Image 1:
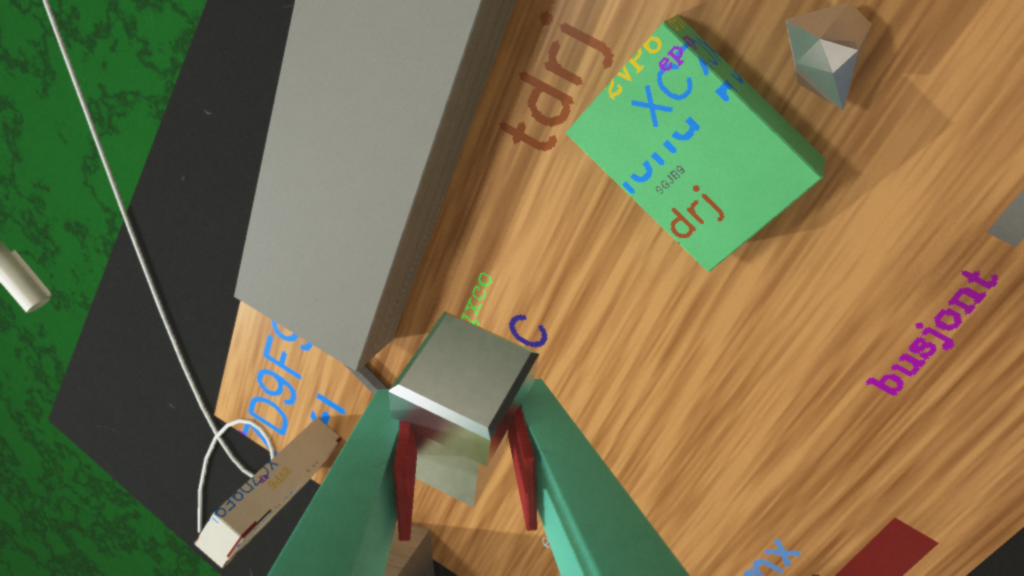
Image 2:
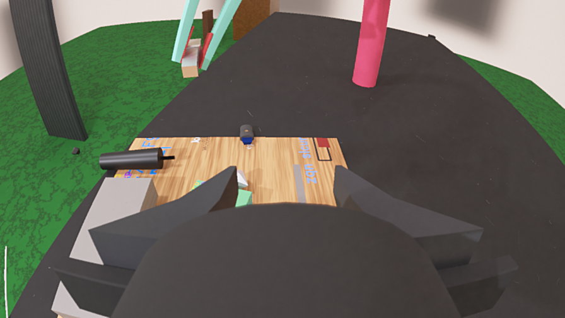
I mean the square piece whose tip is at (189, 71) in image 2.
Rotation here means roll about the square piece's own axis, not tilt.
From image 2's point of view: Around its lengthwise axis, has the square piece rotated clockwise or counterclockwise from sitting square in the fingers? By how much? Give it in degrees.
Counterclockwise, 31°

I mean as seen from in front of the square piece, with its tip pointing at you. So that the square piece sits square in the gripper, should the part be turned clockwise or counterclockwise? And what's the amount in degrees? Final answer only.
Clockwise, 31°

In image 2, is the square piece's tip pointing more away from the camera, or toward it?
Toward

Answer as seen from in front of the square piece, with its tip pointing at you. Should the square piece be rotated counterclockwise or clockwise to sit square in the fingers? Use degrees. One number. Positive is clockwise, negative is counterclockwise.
31
